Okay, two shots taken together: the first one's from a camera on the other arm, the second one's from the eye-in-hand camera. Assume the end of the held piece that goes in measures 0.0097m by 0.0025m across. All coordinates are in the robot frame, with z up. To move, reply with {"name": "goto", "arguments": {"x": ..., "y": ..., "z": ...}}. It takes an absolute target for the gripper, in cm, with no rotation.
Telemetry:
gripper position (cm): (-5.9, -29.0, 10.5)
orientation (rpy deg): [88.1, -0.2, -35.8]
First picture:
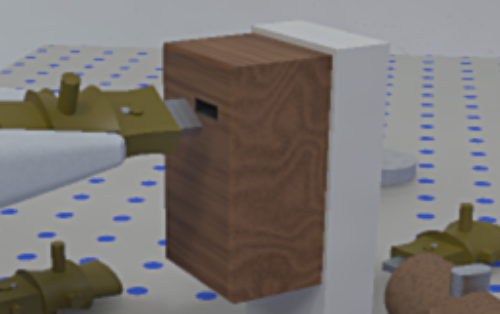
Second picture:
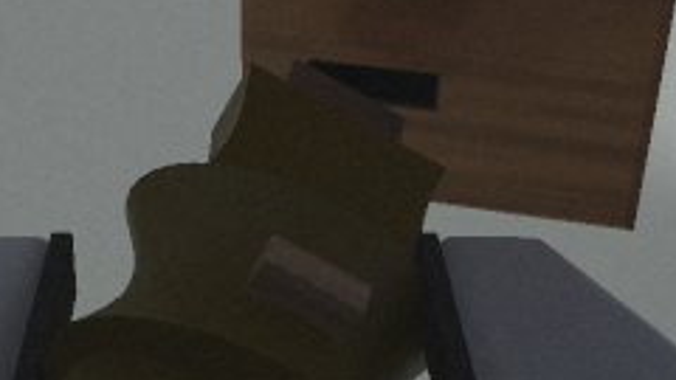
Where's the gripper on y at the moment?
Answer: -29.0 cm
